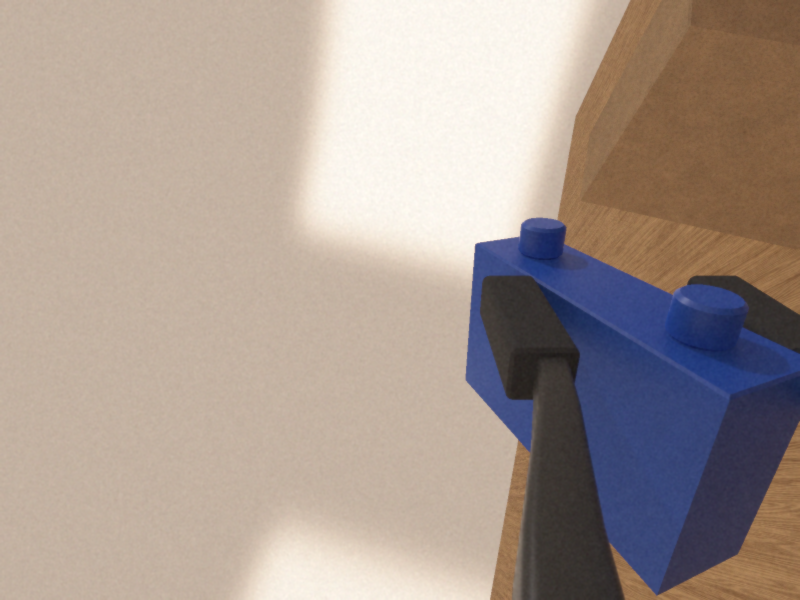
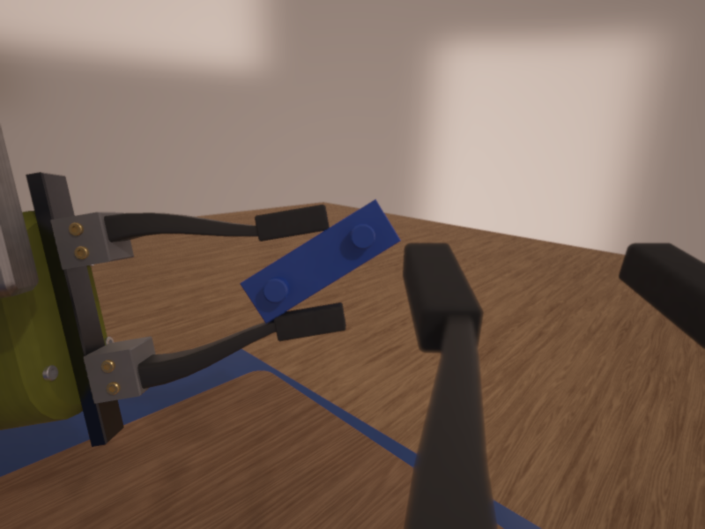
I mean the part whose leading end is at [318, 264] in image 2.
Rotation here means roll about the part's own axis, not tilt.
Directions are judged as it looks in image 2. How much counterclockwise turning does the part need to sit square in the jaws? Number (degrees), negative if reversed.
-22
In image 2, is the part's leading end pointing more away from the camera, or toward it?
Toward
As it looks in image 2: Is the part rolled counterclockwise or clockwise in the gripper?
Counterclockwise
